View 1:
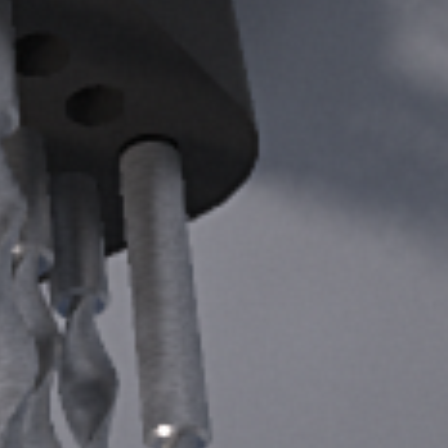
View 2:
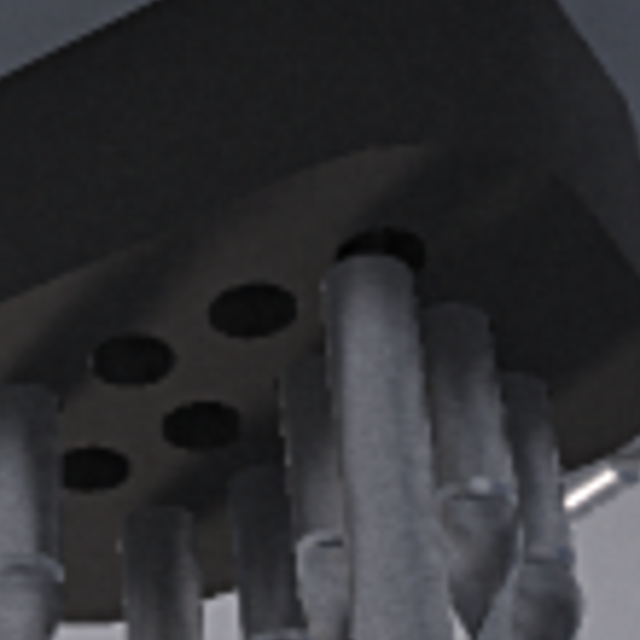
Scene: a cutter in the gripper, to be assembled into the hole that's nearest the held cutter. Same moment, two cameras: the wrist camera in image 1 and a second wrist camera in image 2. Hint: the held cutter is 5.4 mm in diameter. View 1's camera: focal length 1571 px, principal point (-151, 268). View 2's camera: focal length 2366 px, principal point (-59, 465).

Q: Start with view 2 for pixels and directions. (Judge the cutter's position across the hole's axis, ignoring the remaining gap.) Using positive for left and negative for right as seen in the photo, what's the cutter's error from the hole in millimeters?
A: +1 mm
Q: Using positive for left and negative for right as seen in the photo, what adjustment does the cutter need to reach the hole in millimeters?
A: -1 mm
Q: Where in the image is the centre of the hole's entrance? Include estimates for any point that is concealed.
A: (380, 258)
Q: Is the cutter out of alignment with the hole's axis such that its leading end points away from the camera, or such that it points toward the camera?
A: toward
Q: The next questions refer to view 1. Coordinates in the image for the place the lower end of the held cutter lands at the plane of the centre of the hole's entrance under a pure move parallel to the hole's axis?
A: (147, 146)
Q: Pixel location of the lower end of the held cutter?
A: (149, 156)
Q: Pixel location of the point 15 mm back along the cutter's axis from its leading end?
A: (162, 290)
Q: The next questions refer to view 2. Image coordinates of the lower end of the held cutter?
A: (365, 275)
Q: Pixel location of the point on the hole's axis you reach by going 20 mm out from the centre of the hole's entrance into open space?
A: (418, 536)
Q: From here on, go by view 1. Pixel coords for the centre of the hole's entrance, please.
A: (148, 152)
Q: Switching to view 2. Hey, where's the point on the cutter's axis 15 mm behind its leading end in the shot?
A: (387, 486)
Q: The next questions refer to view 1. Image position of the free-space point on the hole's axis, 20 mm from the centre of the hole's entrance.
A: (173, 334)
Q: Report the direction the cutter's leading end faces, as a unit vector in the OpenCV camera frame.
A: [0.03, -0.82, 0.58]
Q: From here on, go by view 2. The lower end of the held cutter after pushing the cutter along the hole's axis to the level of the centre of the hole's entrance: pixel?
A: (363, 259)
